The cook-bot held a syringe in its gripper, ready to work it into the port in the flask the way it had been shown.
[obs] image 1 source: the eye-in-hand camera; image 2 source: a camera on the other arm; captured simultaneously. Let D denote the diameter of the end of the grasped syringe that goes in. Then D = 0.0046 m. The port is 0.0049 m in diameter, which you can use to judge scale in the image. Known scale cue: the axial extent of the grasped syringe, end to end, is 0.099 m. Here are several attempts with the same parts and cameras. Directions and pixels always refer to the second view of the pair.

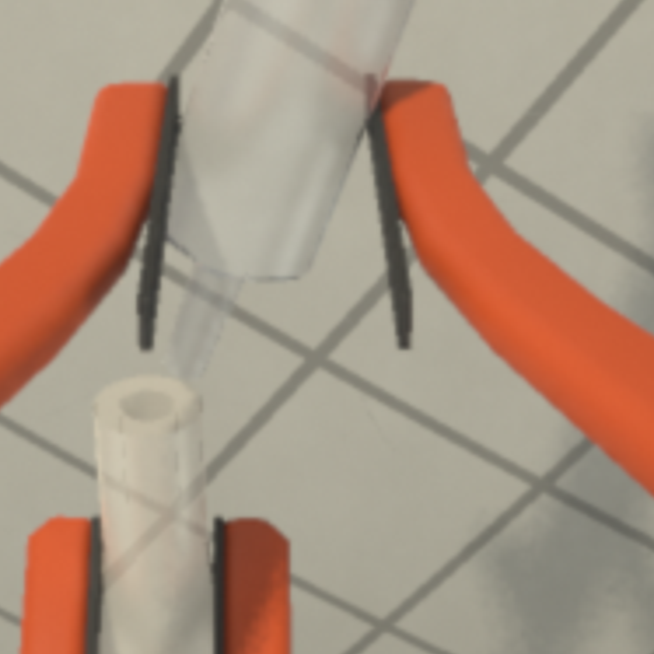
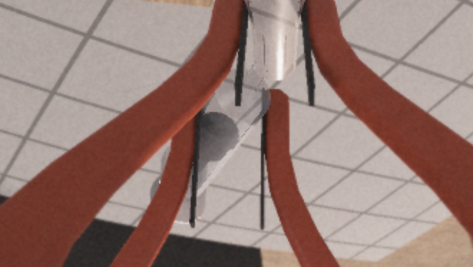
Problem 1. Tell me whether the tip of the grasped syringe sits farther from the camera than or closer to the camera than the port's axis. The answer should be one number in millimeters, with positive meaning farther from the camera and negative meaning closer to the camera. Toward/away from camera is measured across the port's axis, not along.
0.9
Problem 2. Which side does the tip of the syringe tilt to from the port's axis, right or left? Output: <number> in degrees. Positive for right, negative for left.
19
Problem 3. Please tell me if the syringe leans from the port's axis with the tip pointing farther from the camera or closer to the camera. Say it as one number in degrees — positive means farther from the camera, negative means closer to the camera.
-2
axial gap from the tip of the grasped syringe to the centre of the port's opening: 3.6 mm

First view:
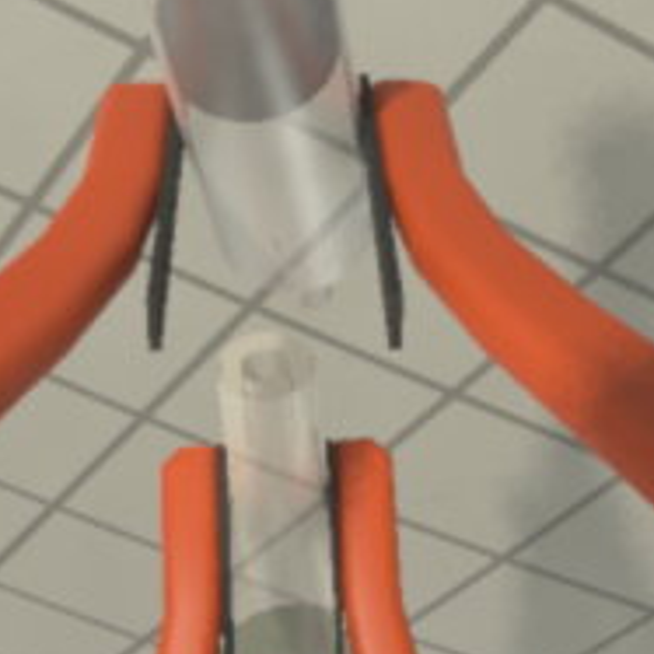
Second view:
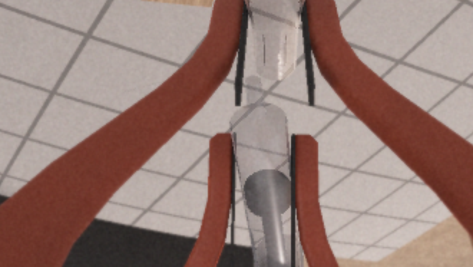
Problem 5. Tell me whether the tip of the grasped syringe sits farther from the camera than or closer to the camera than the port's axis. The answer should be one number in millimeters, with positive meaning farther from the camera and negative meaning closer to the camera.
0.7
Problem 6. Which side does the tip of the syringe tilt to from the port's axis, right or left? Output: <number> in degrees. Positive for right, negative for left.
-4
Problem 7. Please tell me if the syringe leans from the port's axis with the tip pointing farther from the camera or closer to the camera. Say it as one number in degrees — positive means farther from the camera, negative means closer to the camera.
19
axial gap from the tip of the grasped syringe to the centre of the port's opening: 9.0 mm

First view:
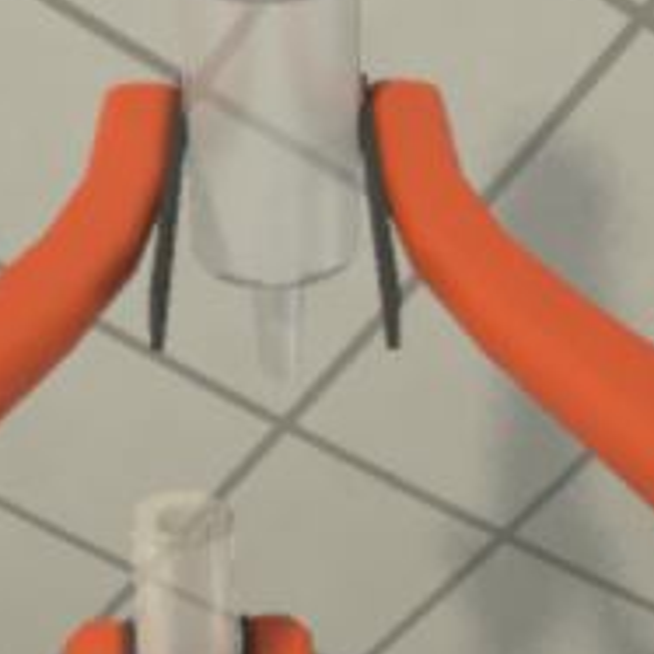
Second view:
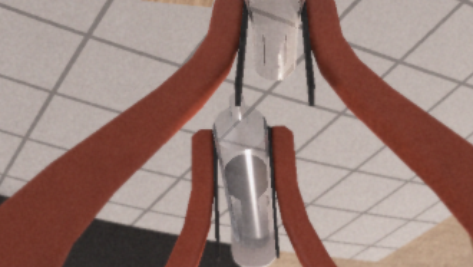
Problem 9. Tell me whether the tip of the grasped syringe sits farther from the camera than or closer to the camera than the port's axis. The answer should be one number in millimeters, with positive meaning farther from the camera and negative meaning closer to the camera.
0.7
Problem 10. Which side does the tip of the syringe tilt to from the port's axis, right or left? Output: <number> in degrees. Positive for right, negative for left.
-1
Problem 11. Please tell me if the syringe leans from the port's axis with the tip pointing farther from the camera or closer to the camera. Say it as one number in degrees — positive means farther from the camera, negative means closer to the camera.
6
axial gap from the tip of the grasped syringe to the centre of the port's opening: 16.9 mm

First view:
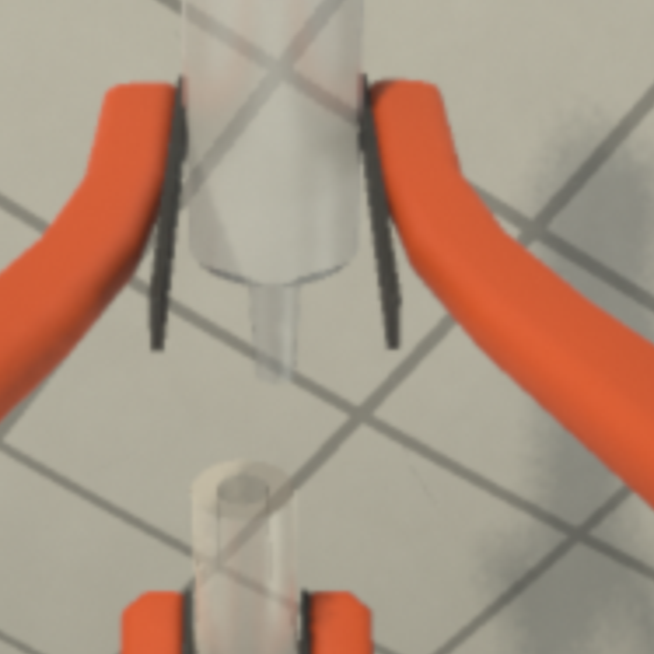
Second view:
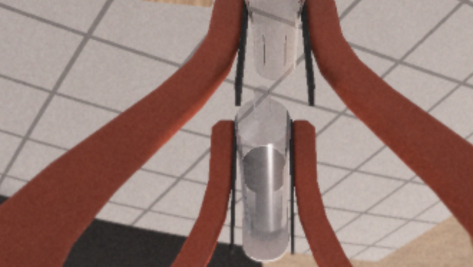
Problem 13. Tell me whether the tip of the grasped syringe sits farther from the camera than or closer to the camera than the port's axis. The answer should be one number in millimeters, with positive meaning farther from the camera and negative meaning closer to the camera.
0.0
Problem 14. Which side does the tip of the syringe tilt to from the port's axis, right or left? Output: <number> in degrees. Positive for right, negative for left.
0
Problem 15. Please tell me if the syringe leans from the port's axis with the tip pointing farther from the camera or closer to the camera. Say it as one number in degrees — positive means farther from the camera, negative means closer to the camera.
4
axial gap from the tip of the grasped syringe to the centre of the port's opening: 13.2 mm
